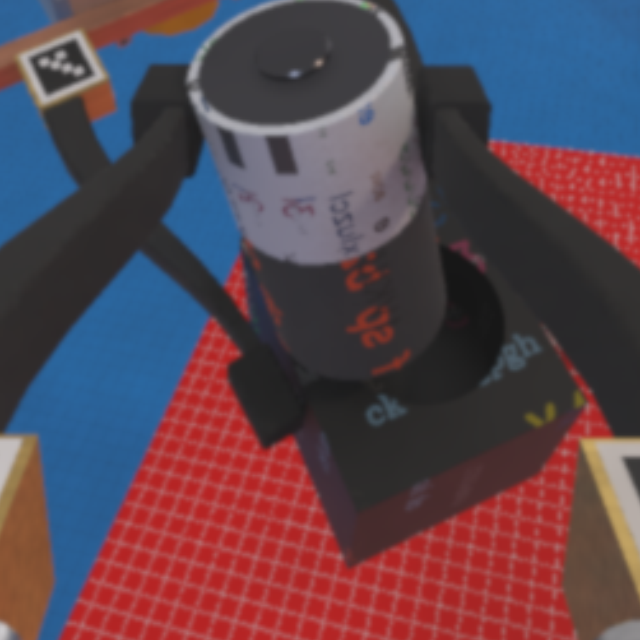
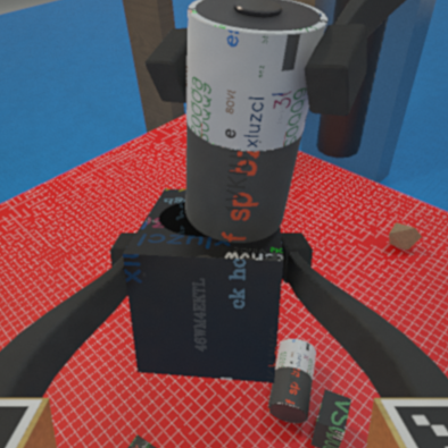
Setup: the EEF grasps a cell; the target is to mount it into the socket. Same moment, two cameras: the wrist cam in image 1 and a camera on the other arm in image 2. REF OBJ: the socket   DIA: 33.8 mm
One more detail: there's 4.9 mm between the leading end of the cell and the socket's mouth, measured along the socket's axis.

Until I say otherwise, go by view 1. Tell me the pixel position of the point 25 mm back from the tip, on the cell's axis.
x=336, y=216
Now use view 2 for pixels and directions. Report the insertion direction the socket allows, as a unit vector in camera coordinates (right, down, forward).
[0.01, 0.90, 0.43]
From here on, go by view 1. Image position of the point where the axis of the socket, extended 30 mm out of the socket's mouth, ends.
x=434, y=243
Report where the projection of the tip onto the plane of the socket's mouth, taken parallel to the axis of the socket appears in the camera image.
x=358, y=314
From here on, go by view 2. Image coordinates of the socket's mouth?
x=206, y=215
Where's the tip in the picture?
x=234, y=209
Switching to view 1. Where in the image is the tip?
x=359, y=303
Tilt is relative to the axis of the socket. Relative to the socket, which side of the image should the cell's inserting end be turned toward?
Left
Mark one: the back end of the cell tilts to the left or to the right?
left
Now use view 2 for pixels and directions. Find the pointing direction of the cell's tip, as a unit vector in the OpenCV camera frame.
[-0.05, 0.74, 0.67]
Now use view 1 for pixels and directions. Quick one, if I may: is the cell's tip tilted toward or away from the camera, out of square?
Toward
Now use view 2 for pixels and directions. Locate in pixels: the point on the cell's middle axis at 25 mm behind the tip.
x=242, y=144
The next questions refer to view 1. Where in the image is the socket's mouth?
x=417, y=317
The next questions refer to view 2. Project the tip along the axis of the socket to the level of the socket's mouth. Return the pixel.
x=234, y=223
